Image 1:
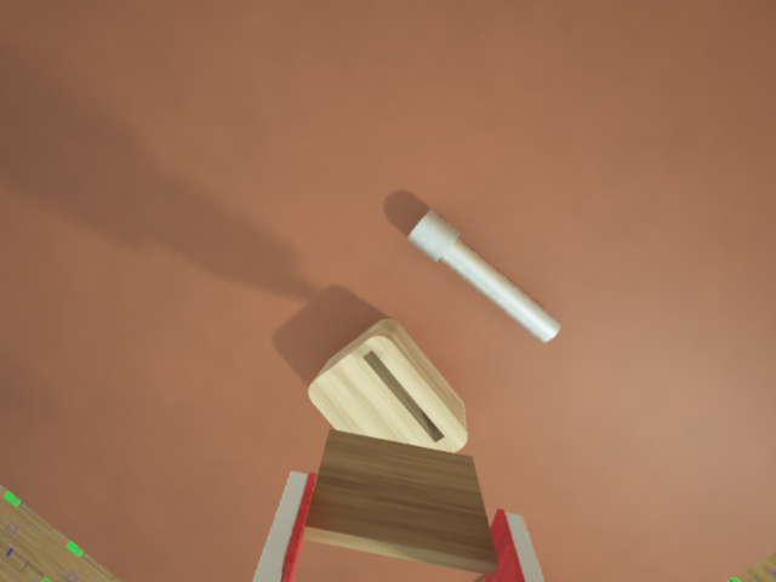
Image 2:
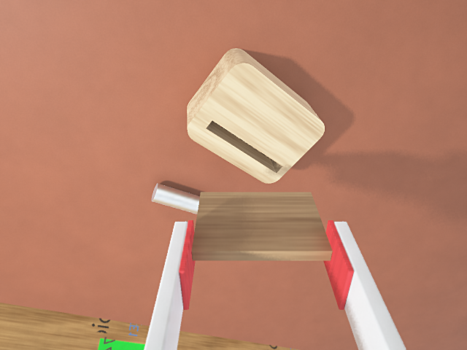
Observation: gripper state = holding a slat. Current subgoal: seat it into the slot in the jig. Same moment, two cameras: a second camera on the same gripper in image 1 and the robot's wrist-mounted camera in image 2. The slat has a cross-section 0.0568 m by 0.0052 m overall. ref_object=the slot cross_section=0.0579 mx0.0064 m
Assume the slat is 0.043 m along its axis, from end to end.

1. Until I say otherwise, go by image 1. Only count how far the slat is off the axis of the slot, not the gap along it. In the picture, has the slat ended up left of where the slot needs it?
No

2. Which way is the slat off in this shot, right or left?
It's off to the right.

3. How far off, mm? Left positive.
-2.2 mm

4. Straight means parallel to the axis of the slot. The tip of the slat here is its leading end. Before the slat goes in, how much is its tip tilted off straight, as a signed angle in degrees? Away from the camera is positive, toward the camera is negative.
-5°

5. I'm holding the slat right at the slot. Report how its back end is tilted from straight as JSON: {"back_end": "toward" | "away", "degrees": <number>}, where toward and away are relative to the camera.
{"back_end": "away", "degrees": 5}

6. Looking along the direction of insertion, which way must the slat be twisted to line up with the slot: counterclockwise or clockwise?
clockwise

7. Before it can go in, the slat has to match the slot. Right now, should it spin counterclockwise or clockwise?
clockwise

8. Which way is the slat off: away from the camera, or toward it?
toward

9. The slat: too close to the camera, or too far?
Too close

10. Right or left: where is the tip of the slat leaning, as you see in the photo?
left
